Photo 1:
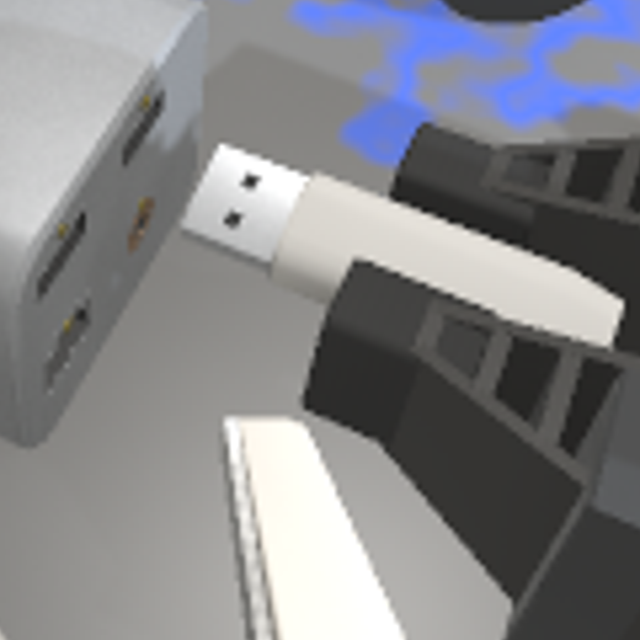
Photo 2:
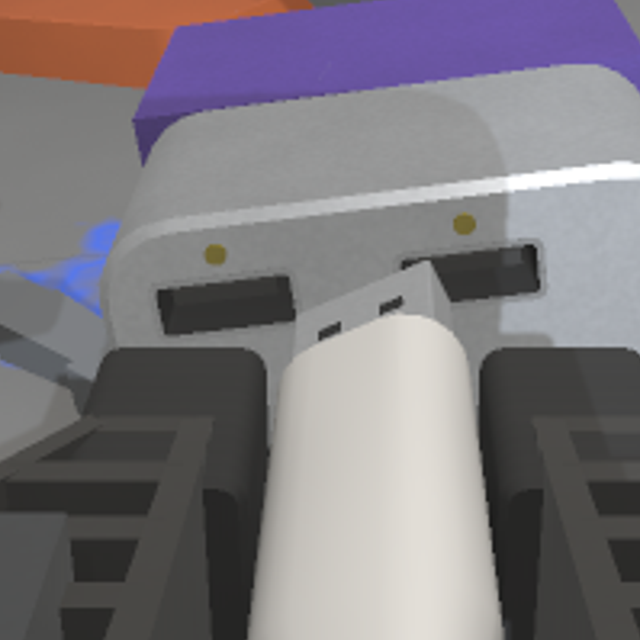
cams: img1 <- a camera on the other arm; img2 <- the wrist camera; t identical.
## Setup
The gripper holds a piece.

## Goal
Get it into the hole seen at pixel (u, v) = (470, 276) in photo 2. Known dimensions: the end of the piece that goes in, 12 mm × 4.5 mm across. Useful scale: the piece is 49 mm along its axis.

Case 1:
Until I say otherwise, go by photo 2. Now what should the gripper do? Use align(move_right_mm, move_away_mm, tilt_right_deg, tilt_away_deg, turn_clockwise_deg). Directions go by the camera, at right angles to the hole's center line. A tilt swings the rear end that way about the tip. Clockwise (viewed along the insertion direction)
align(8.5, 3.3, 0, 0, 18)
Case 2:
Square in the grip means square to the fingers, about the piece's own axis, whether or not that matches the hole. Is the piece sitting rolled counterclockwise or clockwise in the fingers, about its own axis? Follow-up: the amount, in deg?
counterclockwise, 25.1°
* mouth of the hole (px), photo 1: (142, 129)
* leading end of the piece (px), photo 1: (199, 189)
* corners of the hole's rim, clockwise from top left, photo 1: (163, 86), (162, 109), (121, 173), (122, 150)
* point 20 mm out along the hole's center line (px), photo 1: (284, 184)
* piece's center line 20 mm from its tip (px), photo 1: (354, 251)
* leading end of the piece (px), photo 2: (373, 308)
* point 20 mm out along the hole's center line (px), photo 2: (486, 386)
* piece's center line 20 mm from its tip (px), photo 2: (373, 438)
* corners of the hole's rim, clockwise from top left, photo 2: (398, 260), (536, 243), (540, 292), (405, 308)
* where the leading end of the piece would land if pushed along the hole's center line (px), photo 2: (373, 249)
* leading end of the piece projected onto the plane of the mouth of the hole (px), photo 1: (114, 155)
